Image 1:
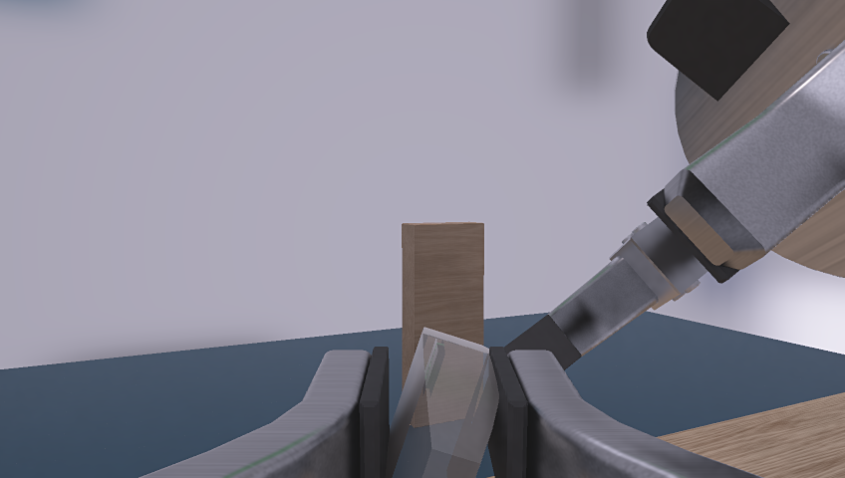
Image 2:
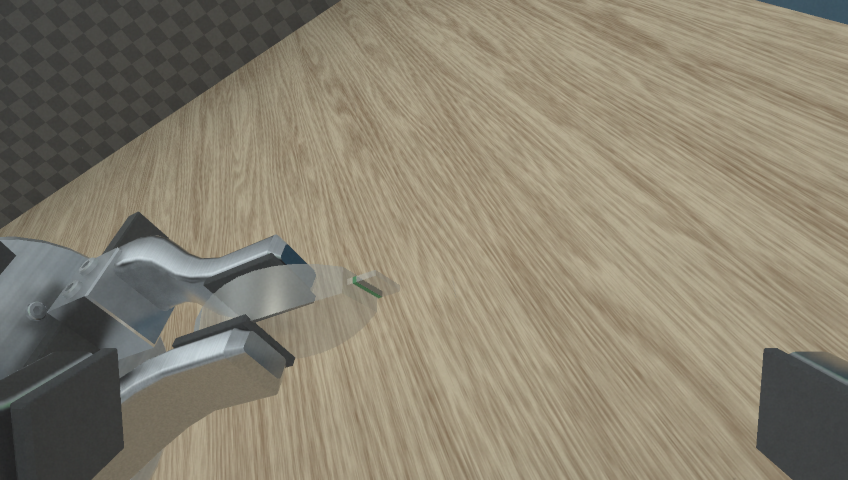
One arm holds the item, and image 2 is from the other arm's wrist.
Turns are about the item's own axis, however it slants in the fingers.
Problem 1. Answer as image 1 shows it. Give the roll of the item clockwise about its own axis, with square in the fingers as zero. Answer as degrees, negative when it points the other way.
18

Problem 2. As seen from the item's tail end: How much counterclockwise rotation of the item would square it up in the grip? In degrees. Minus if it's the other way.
18

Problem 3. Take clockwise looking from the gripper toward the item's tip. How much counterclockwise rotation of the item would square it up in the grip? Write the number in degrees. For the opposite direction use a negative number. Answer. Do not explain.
18
